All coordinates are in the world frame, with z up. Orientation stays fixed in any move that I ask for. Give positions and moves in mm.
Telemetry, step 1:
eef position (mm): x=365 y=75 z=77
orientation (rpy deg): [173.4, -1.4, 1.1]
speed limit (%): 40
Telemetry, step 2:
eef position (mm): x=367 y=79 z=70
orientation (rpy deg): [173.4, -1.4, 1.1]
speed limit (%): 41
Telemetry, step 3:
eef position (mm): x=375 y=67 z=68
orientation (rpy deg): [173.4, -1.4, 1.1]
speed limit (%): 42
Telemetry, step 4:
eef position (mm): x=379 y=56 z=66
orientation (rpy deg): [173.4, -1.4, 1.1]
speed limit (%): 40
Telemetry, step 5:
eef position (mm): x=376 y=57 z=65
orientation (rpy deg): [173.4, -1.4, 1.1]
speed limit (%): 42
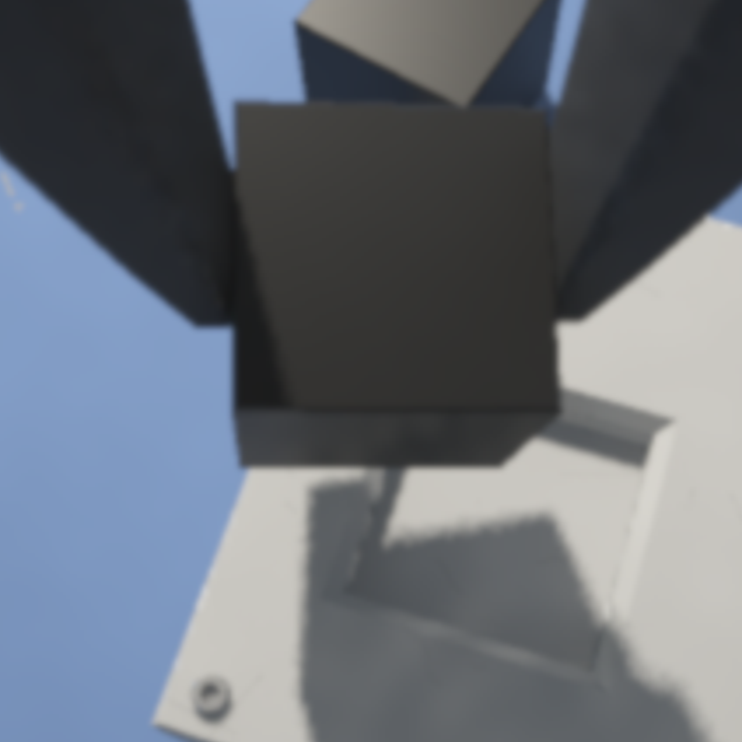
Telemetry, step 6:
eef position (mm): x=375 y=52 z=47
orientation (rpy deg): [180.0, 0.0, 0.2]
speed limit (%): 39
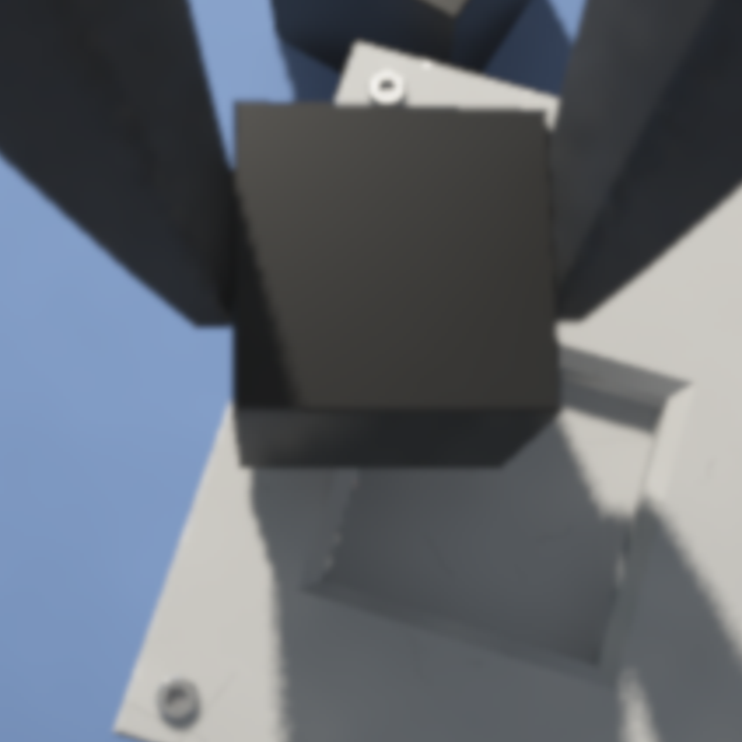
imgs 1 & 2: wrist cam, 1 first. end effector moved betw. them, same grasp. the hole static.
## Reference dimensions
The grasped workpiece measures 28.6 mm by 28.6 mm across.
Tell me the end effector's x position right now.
375
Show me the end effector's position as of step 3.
x=375 y=67 z=68
